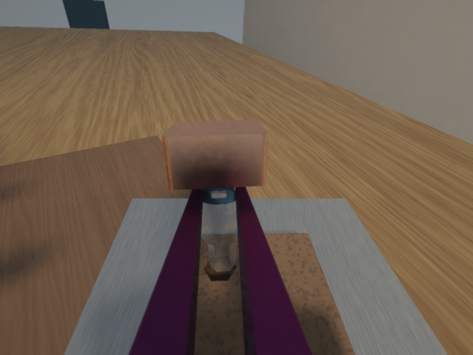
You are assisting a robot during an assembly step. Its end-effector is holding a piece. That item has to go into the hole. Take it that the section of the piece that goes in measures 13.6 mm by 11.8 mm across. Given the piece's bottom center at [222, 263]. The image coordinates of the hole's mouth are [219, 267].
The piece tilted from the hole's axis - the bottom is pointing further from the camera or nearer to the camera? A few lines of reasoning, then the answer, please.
If it were straight, the piece would be seen about 37° from end-on
It's seen about 49° from end-on
Its back end leans 49 - 37 = 12° further from the camera, so its bottom points nearer to the camera
So: Nearer
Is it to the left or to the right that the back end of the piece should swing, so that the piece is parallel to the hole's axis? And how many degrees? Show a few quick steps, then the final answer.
Bottom at [222, 263]
50 mm back along its center line: [217, 168]
If it were straight, that would be at [225, 181]
The difference has a component of 8.0 px to the left
At about 2.49 px/mm, that's 8.0 / 2.49 = 3.2 mm
Its back end leans asin(3.2 / 50) = 4° that way, so its bottom points to the right
So: Right, 4°
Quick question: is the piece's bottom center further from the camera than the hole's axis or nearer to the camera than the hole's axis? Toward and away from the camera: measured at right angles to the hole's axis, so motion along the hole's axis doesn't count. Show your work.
Bottom at [222, 263], hole at [219, 267]
Gap along the axis ≈ 2.3 mm
Pushed straight in, it lands at [222, 266]
Its miss has a component of 1.7 px further from the camera
Scale that way ≈ 1.72 px/mm
Offset = 1.7 / 1.72 = 1.0 mm
So: Further
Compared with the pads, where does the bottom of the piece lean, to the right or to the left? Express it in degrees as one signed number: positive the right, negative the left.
3
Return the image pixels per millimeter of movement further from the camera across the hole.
1.7
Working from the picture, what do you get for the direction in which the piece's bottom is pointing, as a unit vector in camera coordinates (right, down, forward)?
[0.02, 0.93, 0.37]
